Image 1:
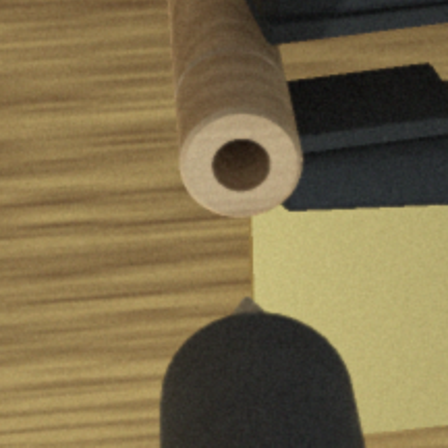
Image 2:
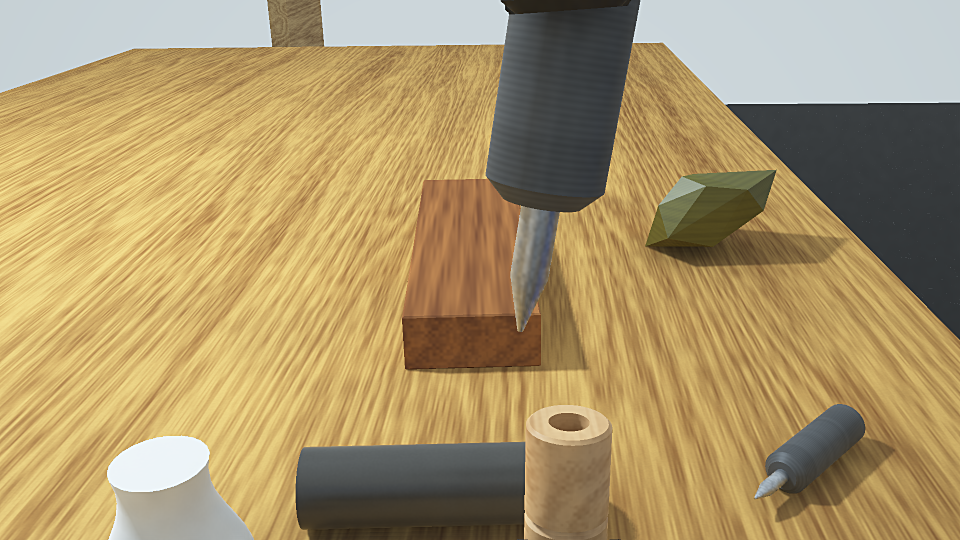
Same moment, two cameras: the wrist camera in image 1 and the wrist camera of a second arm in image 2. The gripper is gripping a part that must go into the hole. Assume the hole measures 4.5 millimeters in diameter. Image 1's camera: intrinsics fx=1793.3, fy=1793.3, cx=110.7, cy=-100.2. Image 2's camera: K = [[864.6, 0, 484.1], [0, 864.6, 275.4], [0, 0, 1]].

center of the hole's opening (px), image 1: (241, 165)
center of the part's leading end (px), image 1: (246, 300)
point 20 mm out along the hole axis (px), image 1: (261, 305)
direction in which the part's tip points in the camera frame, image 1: [0.03, -0.18, 0.98]
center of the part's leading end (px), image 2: (520, 330)
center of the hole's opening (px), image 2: (569, 421)
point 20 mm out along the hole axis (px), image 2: (574, 245)
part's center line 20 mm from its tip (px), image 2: (551, 144)
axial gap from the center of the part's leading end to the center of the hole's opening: 10 mm
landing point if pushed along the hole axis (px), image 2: (519, 419)
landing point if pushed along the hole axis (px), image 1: (237, 228)
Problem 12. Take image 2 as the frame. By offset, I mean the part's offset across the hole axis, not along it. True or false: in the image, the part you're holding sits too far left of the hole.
True
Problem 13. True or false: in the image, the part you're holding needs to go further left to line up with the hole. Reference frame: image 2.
False
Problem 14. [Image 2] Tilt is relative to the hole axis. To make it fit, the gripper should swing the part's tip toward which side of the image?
Right
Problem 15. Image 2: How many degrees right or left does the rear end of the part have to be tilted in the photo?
8° left.
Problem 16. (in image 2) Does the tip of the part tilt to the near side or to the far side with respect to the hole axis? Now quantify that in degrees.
2 degrees to the near side
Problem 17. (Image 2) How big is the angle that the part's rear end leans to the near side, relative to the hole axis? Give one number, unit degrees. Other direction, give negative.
-2
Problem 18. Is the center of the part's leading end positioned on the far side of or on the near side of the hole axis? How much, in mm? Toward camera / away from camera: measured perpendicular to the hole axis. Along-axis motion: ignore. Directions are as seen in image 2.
0 mm
